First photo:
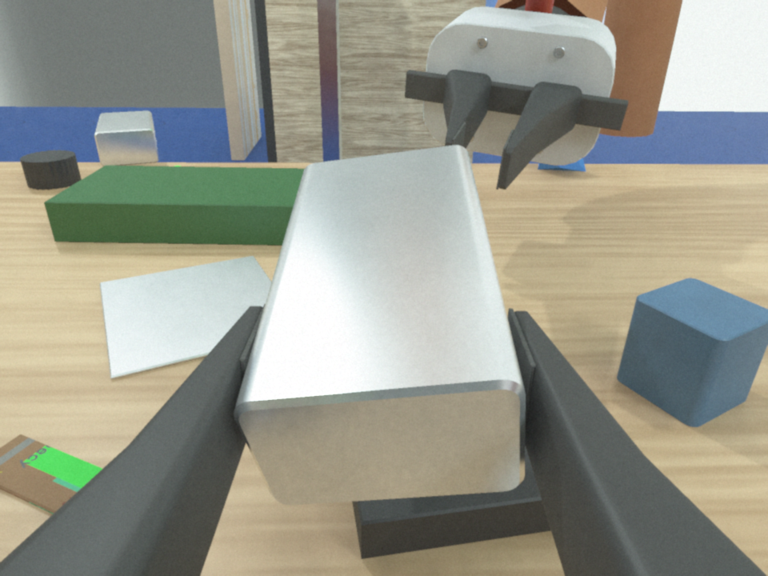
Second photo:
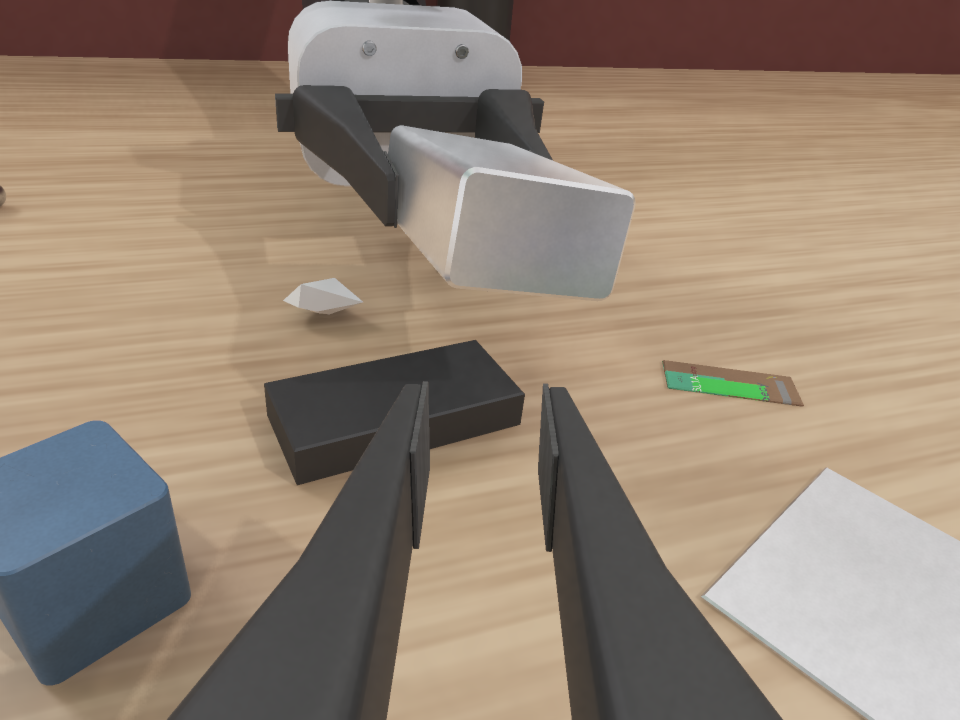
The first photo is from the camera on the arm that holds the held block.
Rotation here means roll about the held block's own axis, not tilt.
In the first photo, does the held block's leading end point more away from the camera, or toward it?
away
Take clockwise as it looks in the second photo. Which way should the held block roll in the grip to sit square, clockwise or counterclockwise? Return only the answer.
counterclockwise
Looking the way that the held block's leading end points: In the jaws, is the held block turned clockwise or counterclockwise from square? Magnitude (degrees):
counterclockwise, 9°
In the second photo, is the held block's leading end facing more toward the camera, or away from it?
toward
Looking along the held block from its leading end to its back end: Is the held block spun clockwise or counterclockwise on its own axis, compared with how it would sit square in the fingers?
clockwise
